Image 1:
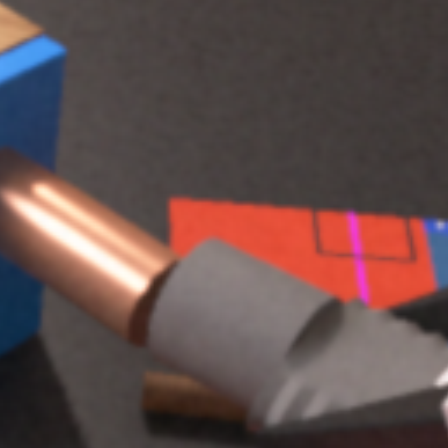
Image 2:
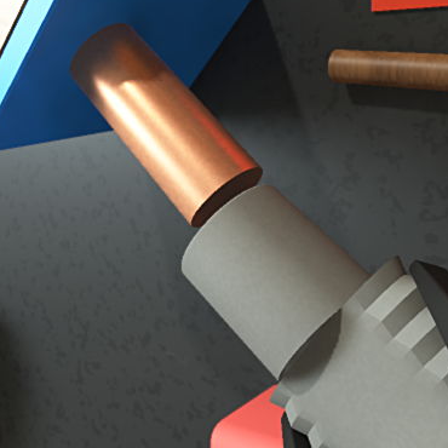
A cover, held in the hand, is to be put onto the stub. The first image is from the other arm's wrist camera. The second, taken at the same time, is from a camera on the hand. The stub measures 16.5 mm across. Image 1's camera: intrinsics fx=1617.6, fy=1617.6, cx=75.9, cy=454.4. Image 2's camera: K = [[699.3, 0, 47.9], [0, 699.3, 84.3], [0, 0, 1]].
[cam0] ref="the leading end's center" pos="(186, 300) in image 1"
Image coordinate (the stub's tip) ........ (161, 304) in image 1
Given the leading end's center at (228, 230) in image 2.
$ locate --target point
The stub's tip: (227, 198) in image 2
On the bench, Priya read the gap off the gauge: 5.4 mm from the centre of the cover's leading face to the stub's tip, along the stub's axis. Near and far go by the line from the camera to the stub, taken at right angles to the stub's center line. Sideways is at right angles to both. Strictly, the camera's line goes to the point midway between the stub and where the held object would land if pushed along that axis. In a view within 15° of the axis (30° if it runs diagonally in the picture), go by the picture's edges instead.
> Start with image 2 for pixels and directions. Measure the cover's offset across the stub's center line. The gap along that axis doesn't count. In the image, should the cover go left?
No
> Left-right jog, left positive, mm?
-3.6 mm
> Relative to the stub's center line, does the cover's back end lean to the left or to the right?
right
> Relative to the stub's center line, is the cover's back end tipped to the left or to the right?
right
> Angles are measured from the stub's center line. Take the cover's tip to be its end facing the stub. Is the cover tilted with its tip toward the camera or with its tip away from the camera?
It's tilted 5° with its tip away from the camera.
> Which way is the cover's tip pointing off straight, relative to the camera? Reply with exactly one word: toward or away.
away
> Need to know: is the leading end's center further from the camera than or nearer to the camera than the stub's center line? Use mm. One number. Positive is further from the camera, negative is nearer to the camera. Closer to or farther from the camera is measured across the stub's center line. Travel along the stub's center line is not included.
-3.4
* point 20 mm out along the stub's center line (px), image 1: (255, 366)
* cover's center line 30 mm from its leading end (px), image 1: (349, 383)
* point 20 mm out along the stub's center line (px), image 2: (305, 289)
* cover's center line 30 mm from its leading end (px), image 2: (370, 374)
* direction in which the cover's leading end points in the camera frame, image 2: [-0.55, -0.59, 0.60]
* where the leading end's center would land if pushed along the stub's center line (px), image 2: (208, 206)
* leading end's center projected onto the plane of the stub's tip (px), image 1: (161, 283)
